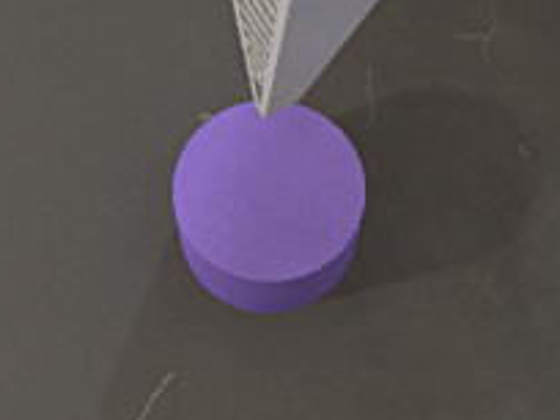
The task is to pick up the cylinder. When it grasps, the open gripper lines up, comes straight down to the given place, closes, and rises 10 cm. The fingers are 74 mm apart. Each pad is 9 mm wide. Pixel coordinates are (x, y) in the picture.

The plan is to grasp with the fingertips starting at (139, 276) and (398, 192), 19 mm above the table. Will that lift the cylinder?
Yes.
